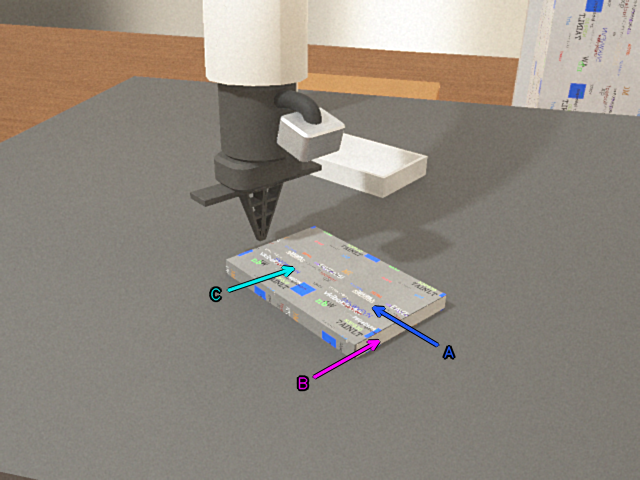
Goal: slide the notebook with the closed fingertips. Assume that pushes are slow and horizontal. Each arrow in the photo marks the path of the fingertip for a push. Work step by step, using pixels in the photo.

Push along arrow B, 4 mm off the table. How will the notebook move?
Center of mass: [331, 283]
Path: [314, 376] to [377, 341]
Looking along the push, its line passes 76 mm right of the center of mass.
Pushing on the right turns it counterclockwise.
Answer: It slides, and turns counterclockwise by about 15° (seen from above).
